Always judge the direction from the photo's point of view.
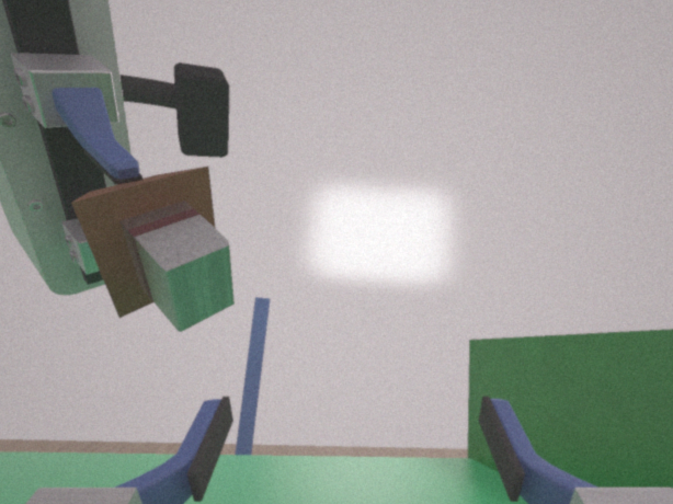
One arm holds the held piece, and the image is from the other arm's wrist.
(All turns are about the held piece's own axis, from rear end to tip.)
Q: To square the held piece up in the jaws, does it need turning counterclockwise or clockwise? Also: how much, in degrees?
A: 6 degrees clockwise
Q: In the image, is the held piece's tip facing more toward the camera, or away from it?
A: Toward
